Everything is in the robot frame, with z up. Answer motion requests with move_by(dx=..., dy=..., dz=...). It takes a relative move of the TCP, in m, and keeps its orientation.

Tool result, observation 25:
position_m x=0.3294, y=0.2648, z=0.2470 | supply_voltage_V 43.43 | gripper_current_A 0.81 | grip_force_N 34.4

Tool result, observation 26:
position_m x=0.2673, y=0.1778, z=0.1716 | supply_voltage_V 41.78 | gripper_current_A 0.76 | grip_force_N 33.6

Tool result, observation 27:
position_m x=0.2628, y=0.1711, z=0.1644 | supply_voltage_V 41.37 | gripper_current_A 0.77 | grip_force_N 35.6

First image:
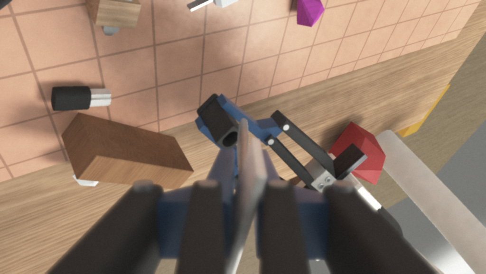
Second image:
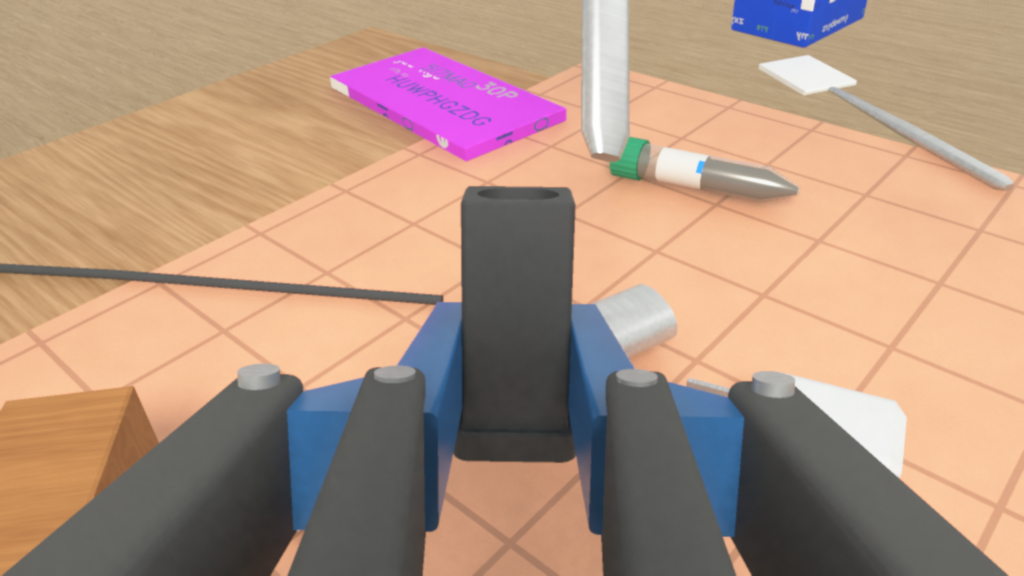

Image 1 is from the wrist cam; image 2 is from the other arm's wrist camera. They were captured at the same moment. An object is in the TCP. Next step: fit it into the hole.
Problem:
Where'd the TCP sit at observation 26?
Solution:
x=0.2673, y=0.1778, z=0.1716

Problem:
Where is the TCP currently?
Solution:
x=0.2628, y=0.1711, z=0.1644
